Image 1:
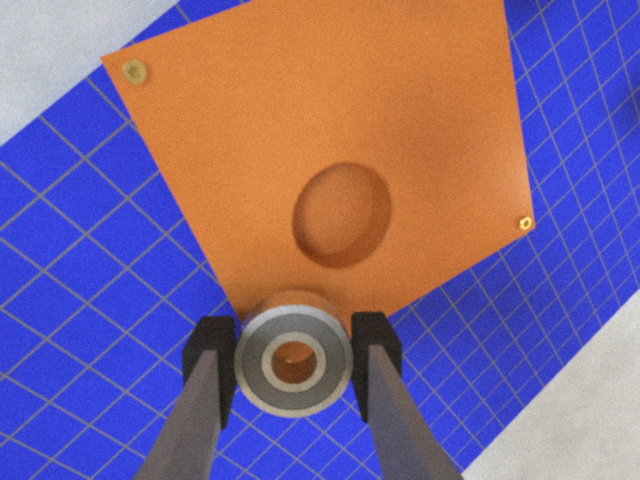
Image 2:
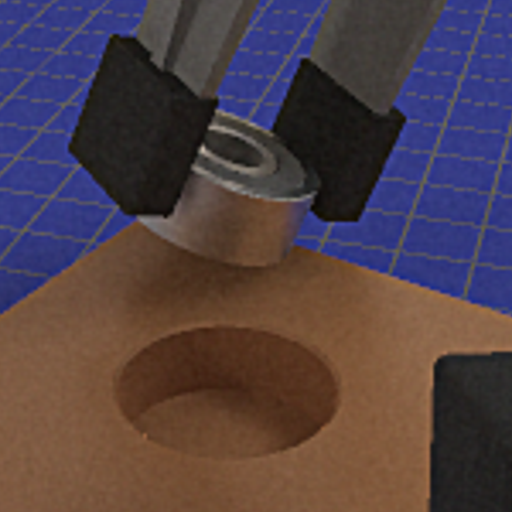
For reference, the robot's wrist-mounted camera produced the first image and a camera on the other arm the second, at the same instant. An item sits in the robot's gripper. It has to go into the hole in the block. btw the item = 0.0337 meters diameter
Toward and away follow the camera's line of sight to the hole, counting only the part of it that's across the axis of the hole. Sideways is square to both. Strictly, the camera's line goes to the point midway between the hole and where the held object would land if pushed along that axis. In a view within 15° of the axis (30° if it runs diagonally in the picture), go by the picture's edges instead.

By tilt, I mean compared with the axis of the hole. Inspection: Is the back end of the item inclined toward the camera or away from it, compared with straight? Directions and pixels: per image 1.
The back end is inclined 20° toward the camera.
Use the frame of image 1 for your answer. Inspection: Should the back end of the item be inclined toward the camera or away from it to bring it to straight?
The back end should be inclined 20° away from the camera.
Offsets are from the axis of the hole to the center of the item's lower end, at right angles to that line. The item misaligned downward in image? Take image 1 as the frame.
Yes
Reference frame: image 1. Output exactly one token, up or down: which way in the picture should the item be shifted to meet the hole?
up
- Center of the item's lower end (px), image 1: [293, 343]
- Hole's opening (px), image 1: [345, 218]
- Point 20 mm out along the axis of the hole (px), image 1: [377, 237]
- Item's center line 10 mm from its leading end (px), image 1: [293, 357]
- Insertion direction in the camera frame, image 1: [-0.40, -0.30, 0.87]
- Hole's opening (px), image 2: [226, 384]
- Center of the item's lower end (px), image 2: [203, 212]
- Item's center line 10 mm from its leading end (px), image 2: [223, 165]
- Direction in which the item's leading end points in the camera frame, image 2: [-0.35, 0.87, 0.36]
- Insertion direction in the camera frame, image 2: [0.02, 0.90, 0.43]
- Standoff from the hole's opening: 7.8 mm
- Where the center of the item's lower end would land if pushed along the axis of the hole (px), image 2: [203, 249]
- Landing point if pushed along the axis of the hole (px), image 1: [285, 330]
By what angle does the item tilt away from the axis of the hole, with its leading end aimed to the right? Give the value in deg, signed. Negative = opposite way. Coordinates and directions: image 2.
-21
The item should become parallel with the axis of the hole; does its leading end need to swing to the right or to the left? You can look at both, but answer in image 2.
Right
